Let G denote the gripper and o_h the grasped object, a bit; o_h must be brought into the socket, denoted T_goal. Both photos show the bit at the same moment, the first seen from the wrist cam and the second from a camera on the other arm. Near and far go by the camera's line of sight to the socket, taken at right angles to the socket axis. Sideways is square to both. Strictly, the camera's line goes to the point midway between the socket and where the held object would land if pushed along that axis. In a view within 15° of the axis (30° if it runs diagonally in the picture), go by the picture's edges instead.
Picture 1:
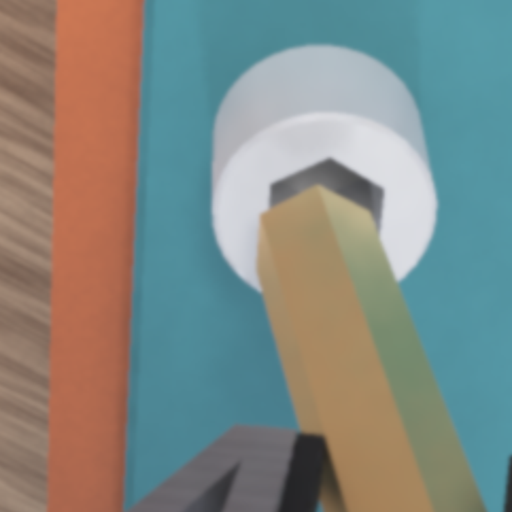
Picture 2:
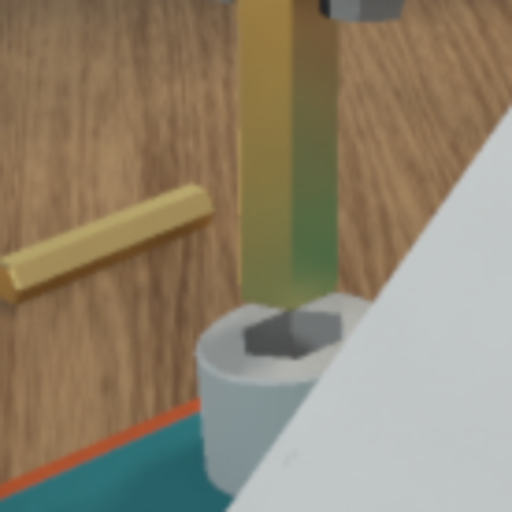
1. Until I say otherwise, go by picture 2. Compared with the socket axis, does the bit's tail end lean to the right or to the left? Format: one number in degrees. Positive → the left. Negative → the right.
-4
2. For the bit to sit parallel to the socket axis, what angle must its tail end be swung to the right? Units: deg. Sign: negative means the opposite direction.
-4
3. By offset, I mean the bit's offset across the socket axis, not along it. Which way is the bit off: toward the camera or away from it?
Away from the camera, 1.3 mm.
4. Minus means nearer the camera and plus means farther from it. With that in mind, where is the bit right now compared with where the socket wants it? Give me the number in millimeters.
+1.3 mm
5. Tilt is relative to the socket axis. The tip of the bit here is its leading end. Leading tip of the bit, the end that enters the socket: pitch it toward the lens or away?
Toward the lens
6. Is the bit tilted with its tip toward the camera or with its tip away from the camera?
It's tilted 7° with its tip away from the camera.
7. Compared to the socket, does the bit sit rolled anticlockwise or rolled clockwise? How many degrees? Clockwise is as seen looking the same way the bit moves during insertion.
0°
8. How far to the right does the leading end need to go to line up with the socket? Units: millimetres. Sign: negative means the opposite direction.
0.2
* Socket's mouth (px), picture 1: (325, 215)
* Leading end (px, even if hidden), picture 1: (311, 236)
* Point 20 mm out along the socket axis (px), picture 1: (339, 367)
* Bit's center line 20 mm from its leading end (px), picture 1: (365, 398)
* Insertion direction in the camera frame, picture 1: [-0.07, -0.45, 0.89]
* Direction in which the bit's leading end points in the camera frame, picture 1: [-0.20, -0.46, 0.87]
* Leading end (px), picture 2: (287, 286)
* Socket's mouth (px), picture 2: (294, 333)
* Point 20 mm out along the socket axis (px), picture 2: (278, 129)
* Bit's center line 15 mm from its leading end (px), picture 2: (287, 141)
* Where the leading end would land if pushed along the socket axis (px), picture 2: (290, 327)
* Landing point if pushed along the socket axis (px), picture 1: (309, 208)
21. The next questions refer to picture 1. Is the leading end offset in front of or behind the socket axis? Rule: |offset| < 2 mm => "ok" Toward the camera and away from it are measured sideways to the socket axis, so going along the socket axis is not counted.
ok
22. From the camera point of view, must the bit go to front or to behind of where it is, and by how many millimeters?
To behind, 0.7 mm
